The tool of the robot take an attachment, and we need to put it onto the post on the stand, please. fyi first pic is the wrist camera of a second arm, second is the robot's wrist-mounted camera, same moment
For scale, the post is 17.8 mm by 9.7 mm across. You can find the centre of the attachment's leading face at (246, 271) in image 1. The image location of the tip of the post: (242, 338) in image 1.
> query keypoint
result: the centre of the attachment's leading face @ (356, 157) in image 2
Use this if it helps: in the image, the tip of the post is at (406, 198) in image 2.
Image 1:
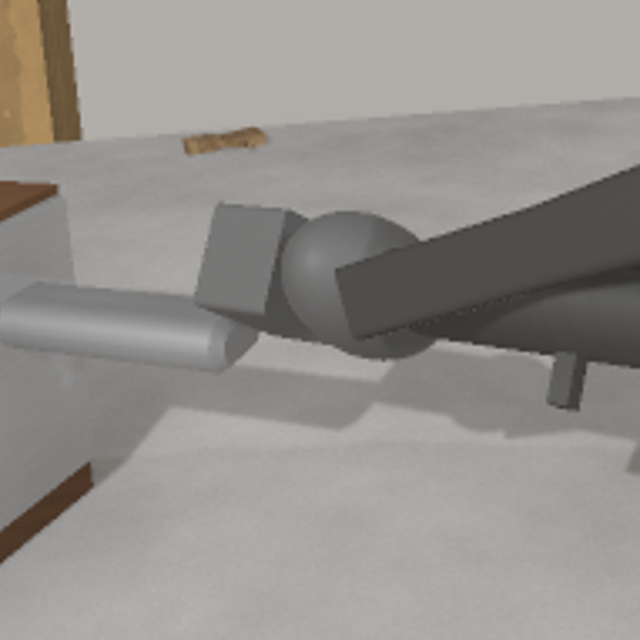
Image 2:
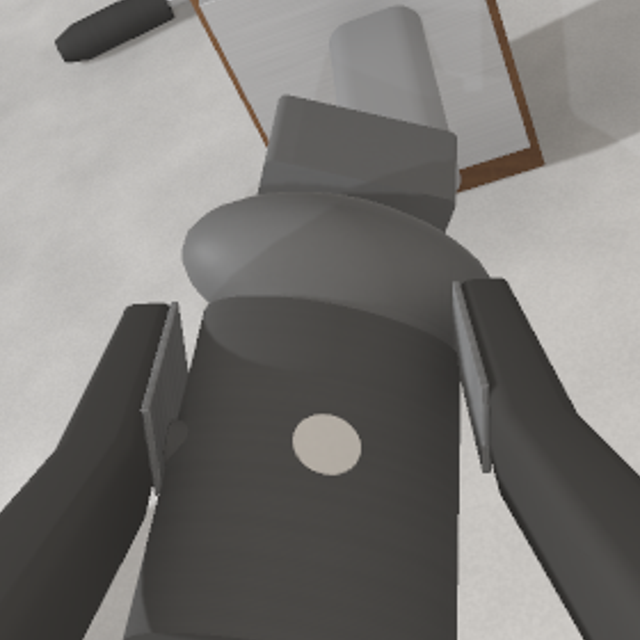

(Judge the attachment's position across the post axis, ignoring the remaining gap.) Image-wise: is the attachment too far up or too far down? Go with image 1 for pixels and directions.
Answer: Too far up
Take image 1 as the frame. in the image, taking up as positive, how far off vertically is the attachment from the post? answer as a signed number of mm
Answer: +11.4 mm
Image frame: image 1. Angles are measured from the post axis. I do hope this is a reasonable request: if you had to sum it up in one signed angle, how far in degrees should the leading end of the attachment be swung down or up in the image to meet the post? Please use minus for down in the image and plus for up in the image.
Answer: -2°
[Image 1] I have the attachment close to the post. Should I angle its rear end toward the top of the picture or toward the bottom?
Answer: Top
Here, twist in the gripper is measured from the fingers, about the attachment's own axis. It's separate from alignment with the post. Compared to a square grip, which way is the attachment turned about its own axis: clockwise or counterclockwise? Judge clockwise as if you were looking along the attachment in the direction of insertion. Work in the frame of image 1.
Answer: clockwise
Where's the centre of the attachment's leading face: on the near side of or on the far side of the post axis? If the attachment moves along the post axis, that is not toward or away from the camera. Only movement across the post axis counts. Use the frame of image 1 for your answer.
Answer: near side
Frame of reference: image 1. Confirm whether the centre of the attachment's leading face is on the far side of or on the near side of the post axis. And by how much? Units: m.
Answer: 0.0086 m to the near side
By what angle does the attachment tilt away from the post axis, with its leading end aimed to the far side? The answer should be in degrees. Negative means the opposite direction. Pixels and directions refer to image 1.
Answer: 10
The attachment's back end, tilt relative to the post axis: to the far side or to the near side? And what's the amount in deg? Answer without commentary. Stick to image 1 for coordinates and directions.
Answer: 10° to the near side
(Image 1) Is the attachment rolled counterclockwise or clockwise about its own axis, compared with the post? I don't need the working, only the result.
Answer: clockwise
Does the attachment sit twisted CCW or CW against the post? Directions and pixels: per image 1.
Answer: It sits twisted 32° CW.
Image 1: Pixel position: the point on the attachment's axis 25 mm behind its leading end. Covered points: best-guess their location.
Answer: (375, 287)
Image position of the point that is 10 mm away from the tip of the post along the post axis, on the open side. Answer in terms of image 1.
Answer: (295, 344)
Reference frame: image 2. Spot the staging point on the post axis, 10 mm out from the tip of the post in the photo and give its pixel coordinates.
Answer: (414, 243)
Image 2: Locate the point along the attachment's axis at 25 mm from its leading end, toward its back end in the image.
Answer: (340, 285)
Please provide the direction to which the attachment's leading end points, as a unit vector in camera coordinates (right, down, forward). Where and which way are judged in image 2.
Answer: [0.11, -0.68, 0.72]
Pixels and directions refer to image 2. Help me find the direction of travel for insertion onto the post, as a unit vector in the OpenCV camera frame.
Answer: [-0.06, -0.66, 0.75]
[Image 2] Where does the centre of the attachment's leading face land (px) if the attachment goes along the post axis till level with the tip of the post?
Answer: (354, 141)
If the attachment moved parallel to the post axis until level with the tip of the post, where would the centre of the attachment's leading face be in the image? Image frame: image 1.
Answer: (226, 269)
